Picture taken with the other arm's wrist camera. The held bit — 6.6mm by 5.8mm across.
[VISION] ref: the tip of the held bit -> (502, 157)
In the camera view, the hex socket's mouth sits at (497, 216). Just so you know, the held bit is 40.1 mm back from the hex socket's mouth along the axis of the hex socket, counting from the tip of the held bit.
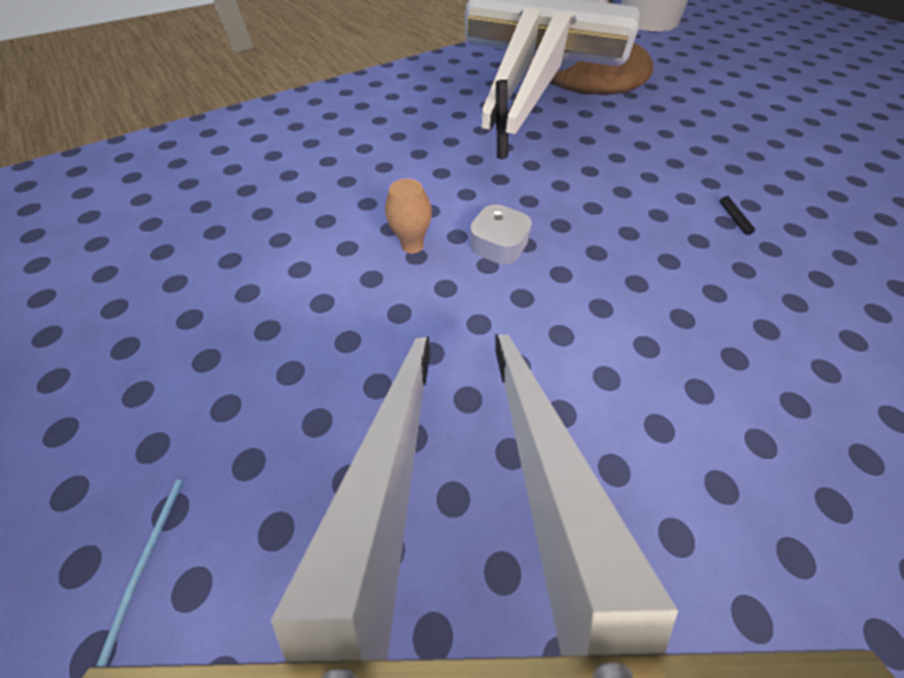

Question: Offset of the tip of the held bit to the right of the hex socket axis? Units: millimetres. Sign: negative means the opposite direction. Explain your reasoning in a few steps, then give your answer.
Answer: Leading end at (502, 157), hex socket at (497, 216)
Gap along the axis ≈ 40.1 mm
Pushed straight in, it lands at (495, 216)
Its miss has a component of 2.6 px to the left
Scale that way ≈ 1.54 px/mm
Offset = 2.6 / 1.54 = 1.7 mm
Final answer: -1.7
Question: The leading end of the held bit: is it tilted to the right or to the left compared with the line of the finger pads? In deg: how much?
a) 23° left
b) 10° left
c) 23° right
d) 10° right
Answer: d
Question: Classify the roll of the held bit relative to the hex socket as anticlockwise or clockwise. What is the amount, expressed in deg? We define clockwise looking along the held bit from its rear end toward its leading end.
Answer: Can't tell exactly from this view: probably between 28° clockwise and 22° anticlockwise. I'd look again from closer, or from another side.
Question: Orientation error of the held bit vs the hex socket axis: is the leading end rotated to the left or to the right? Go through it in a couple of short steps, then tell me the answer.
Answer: Leading end at (502, 157)
30 mm back along its center line: (501, 95)
If it were straight, that would be at (509, 100)
The difference has a component of 8.6 px to the left
At about 2.0 px/mm, that's 8.6 / 2.0 = 4.3 mm
Its rear end leans asin(4.3 / 30) = 8° that way, so its leading end points to the right
Final answer: right
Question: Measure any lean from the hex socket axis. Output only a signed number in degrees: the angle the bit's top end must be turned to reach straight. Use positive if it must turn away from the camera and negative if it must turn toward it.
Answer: -12
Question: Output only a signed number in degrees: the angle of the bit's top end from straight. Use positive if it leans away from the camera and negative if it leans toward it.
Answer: 12
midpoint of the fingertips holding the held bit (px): (498, 123)
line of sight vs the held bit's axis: 71°
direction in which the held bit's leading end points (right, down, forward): [0.10, 0.72, 0.69]
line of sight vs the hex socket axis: 52°
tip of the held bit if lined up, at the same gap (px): (505, 157)
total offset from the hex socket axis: 1.7 mm
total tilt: 14°
